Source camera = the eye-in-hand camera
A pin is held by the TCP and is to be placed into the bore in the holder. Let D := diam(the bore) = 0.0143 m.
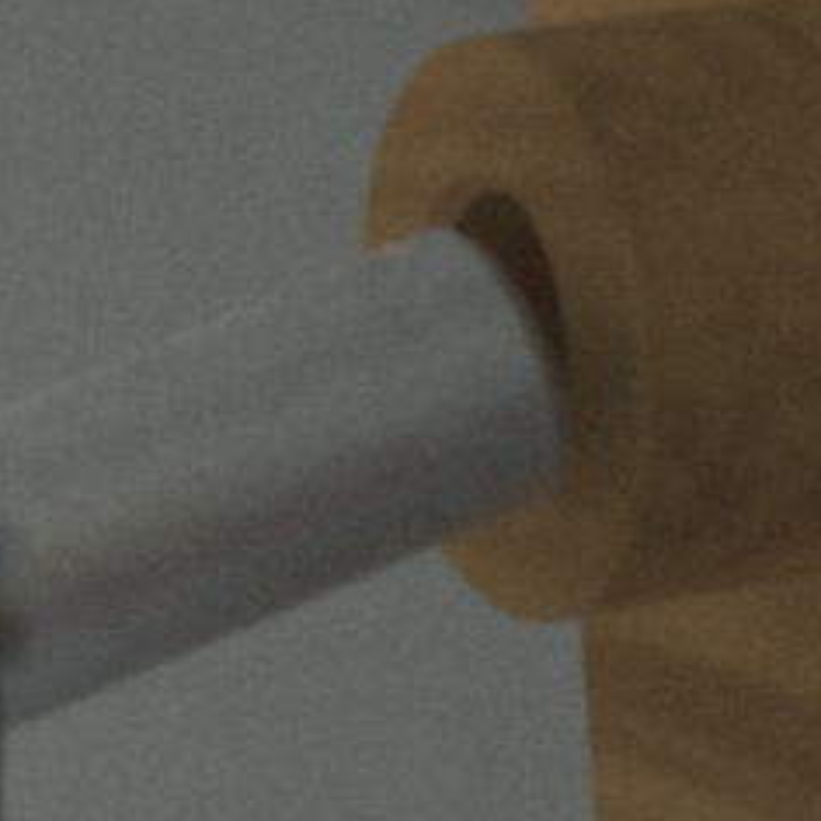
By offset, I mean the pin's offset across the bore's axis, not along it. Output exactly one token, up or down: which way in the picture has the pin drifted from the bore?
down
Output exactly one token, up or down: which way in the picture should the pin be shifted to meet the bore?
up
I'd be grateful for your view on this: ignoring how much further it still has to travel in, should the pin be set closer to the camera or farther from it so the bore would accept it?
farther
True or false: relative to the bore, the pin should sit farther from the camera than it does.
True
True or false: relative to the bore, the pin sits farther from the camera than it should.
False
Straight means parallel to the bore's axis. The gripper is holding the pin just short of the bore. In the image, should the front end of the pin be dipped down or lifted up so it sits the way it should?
down
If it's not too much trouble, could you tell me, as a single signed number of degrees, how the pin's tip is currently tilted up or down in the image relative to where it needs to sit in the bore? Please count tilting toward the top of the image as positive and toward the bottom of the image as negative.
+14°
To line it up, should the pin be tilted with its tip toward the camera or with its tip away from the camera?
Tilt it 9° with its tip away from the camera.
